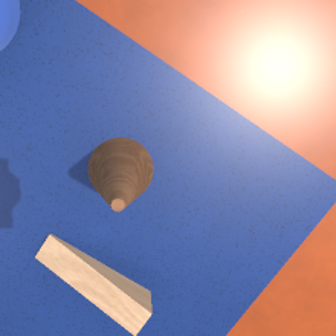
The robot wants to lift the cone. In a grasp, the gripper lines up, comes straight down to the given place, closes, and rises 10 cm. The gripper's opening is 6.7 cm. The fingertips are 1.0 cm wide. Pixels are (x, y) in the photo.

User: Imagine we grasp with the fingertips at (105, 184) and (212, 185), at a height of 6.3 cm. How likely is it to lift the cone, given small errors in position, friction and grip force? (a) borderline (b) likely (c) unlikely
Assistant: a
